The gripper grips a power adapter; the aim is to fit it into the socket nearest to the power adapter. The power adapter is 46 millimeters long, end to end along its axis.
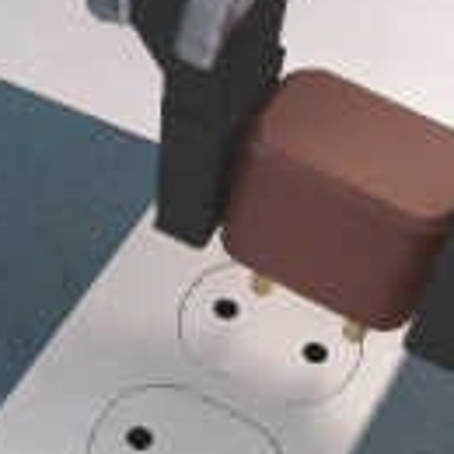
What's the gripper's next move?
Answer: Tilt the power adapter's top 2 degrees left, pivoting on its leading end. Shift the power adapter 5 mm left. Then push it straight in.
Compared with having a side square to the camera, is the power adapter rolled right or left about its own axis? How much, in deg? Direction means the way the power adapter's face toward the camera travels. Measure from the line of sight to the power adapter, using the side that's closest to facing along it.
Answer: Left, 9 degrees
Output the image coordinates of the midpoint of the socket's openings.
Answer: (270, 330)
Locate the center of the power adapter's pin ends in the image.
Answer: (306, 311)
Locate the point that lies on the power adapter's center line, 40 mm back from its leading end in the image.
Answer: (360, 166)
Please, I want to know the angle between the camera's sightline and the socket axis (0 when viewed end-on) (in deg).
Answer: 36 degrees
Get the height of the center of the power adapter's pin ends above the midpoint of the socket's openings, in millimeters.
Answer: 9 mm
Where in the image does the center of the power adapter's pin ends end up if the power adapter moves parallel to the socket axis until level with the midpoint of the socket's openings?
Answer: (297, 339)
